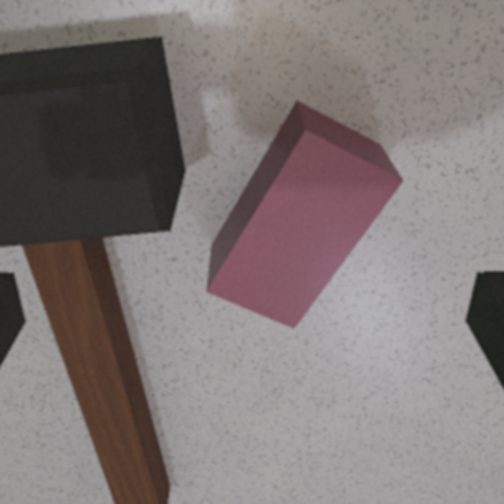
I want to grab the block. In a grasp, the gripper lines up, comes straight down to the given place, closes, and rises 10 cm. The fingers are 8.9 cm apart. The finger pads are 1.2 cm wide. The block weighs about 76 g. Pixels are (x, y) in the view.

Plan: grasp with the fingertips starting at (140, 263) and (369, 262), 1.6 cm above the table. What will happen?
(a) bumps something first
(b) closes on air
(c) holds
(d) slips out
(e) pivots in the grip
c
